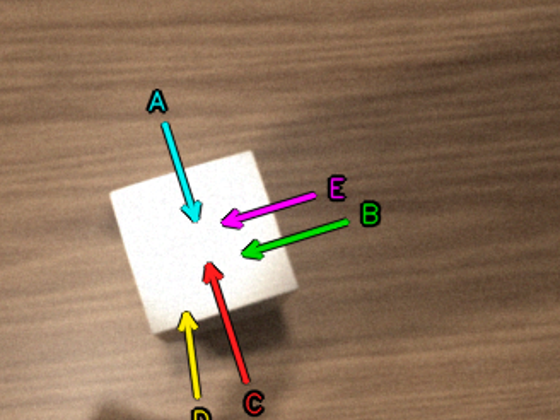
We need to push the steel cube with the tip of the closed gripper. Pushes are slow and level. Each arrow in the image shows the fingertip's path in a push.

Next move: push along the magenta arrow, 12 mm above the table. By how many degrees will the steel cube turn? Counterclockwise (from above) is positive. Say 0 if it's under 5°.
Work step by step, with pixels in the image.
The push goes from [313, 195] to [224, 222].
In the image, it goes mostly left.
The center of mass is at [204, 256]. Projected to the push's height, it's at [205, 262].
The push's line passes above the center of mass.
Pushing left, above the center of mass, turns it counterclockwise.
Answer: 28
